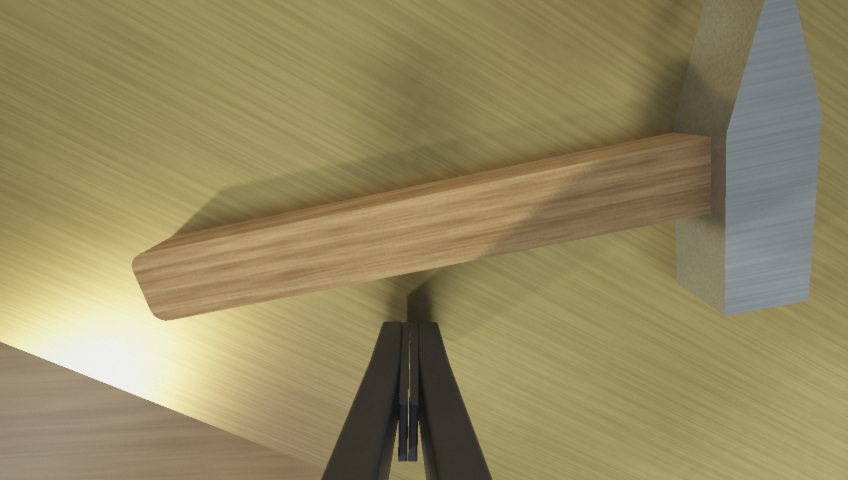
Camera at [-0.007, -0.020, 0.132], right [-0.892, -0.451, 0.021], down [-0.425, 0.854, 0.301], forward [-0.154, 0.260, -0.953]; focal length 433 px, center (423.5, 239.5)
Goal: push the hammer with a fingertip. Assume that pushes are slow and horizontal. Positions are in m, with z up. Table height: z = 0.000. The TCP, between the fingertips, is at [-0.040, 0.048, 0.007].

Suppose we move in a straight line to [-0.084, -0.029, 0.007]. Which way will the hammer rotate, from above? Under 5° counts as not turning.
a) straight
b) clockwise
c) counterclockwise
b
